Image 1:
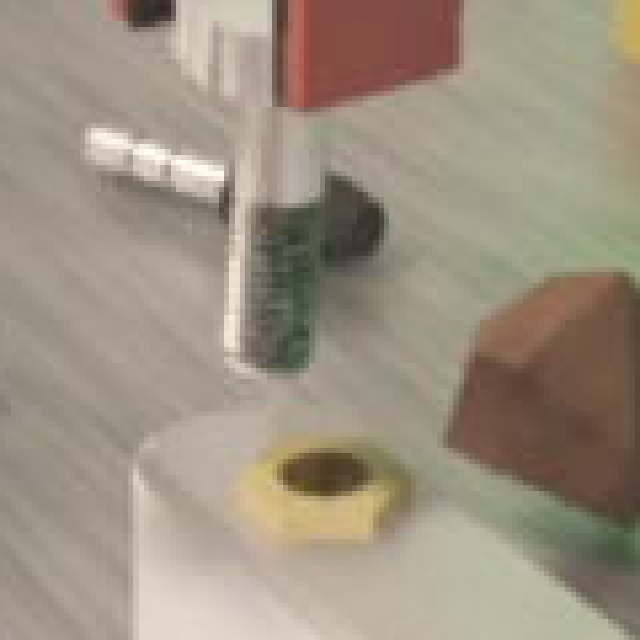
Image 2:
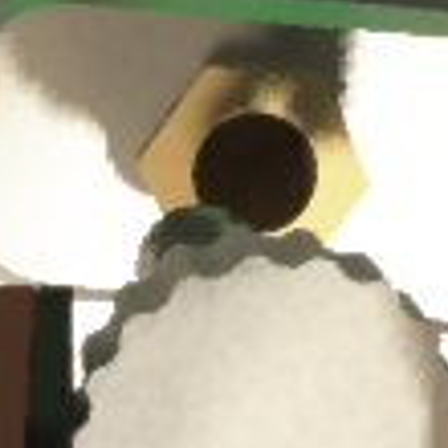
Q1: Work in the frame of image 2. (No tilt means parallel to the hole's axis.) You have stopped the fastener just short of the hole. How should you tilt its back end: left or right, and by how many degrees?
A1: Left, 4°
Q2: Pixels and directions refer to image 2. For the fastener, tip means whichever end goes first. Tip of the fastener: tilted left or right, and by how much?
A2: Left by 4°
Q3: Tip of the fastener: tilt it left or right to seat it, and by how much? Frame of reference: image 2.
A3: Right by 4°
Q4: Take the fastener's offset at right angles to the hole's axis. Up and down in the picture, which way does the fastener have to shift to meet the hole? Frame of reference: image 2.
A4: Up
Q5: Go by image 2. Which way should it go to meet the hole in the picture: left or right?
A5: Right
